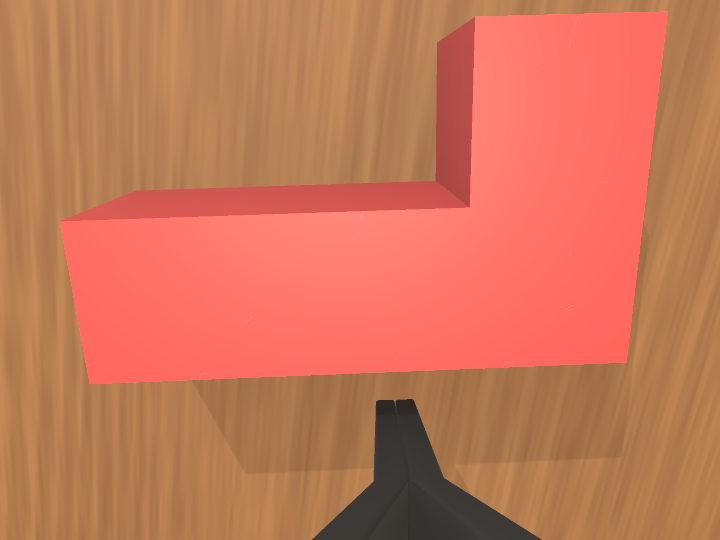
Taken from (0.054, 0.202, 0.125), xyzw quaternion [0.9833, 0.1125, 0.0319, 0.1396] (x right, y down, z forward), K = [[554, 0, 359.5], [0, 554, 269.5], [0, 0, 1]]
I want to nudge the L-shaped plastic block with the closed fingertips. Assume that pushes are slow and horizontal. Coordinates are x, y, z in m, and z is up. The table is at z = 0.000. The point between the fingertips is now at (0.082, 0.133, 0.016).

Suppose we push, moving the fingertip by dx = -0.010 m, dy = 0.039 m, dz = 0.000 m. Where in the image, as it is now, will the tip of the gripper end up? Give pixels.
(395, 274)

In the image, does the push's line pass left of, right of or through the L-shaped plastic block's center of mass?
Through it

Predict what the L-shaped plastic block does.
It slides along with almost no turn.

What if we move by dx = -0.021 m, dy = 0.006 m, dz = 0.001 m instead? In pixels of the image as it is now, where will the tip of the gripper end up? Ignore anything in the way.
(309, 406)

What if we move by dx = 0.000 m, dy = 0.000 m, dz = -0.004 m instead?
(394, 434)

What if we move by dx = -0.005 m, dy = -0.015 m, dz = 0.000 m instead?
(360, 494)

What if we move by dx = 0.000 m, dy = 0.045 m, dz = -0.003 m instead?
(446, 253)
